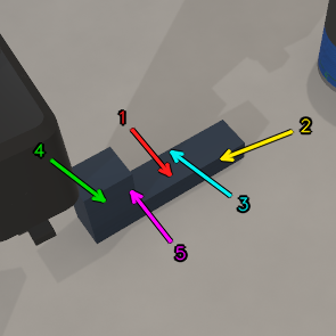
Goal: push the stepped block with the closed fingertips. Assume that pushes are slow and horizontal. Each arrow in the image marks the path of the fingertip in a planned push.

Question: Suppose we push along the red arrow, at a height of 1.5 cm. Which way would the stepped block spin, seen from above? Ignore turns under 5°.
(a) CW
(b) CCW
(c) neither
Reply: a
